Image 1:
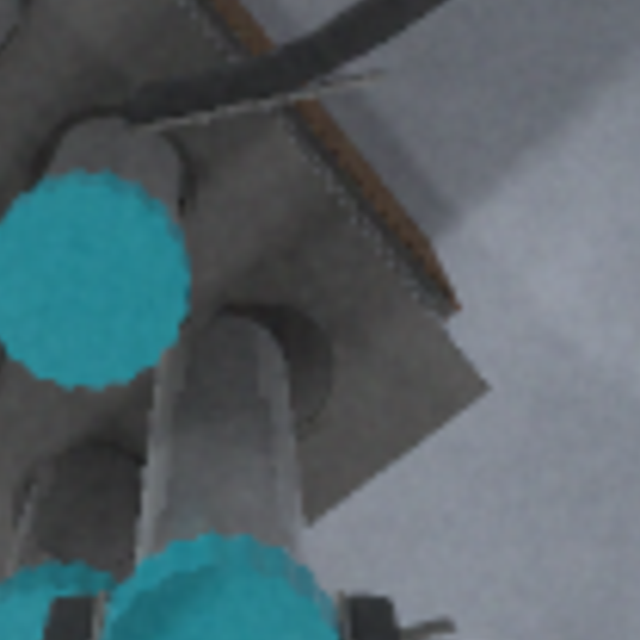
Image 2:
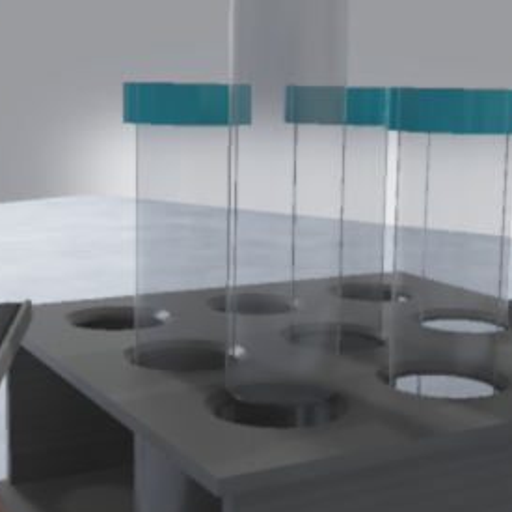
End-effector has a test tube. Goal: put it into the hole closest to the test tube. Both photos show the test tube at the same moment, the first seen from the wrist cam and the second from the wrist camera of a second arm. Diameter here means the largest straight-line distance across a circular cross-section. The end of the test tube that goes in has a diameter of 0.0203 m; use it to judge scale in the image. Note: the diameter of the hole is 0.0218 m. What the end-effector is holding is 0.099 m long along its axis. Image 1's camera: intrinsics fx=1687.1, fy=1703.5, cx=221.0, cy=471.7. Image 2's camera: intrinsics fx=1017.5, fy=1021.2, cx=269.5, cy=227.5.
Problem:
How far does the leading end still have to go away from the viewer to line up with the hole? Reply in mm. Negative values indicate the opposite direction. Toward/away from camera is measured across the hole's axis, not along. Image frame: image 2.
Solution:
-7.0
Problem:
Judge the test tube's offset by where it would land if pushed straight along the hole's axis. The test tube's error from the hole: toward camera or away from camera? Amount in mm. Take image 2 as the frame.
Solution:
Away from camera, 7.0 mm.
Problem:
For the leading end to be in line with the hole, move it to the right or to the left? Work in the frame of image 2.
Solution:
left
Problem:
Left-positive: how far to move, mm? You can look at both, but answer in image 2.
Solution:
0.8 mm
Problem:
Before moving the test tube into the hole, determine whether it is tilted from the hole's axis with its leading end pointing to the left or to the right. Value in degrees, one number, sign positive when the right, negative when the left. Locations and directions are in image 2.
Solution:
0
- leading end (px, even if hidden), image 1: (221, 374)
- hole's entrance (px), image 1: (266, 373)
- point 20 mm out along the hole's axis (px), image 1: (269, 416)
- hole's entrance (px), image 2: (276, 404)
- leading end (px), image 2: (281, 391)
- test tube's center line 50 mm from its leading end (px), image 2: (287, 111)
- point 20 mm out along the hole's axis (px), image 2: (278, 290)
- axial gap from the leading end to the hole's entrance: 0.2 mm
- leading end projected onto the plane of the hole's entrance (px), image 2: (281, 392)
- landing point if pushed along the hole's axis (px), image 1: (221, 374)
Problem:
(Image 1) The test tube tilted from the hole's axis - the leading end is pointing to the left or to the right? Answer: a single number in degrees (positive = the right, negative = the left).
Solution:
0
